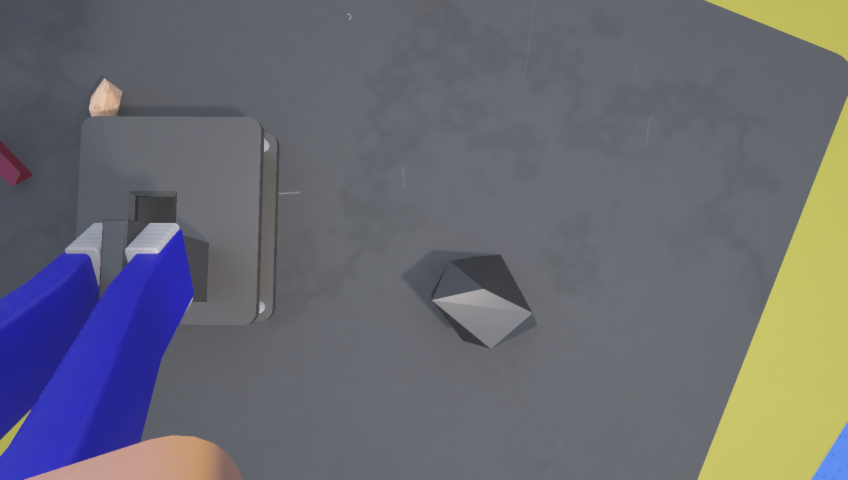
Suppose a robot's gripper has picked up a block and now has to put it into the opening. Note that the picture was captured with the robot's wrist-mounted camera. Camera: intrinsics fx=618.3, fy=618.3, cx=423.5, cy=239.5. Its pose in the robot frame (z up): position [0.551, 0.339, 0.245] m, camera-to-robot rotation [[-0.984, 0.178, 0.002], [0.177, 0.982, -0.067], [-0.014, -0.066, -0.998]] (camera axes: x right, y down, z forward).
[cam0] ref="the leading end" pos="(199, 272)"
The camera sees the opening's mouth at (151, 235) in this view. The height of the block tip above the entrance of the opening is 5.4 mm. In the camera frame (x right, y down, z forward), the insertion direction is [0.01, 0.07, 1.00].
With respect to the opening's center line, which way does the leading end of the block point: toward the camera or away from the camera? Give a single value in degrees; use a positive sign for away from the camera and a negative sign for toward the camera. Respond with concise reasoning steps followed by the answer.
Leading end at (199, 272)
50 mm back along its center line: (132, 262)
If it were straight, that would be at (128, 269)
The difference has a component of 3.5 px toward the camera
At about 3.74 px/mm, that's 3.5 / 3.74 = 0.9 mm
Its tail end leans asin(0.9 / 50) = 1° that way, so its leading end points away from the camera
Answer: 1

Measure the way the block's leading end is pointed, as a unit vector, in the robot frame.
[0.03, 0.03, -1.00]

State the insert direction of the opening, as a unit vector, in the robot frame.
[0.00, 0.00, -1.00]

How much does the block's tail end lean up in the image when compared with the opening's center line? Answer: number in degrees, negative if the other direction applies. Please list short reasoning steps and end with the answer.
Leading end at (199, 272)
50 mm back along its center line: (132, 262)
If it were straight, that would be at (128, 269)
The difference has a component of 7.6 px up in the image
At about 3.79 px/mm, that's 7.6 / 3.79 = 2.0 mm
Its tail end leans asin(2.0 / 50) = 2° that way, so its leading end points down in the image
Answer: 2

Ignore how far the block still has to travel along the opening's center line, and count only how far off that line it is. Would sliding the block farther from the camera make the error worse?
No

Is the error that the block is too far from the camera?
No

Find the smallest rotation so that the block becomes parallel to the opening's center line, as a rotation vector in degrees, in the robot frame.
[-2, 2, 0]
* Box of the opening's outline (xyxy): [129, 195, 172, 274]
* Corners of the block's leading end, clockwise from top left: (193, 244), (207, 244), (205, 300), (190, 300)
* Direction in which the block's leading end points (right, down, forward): [-0.01, 0.10, 0.99]
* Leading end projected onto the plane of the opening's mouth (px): (205, 272)
